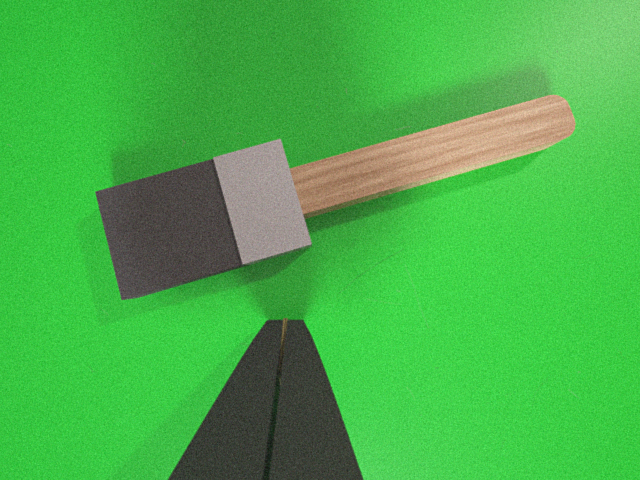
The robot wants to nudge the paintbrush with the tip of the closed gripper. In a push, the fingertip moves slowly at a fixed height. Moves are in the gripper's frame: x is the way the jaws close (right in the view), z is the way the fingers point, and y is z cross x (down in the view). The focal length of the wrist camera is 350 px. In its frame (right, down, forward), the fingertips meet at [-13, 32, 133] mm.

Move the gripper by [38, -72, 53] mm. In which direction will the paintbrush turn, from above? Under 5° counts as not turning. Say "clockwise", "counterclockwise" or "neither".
counterclockwise
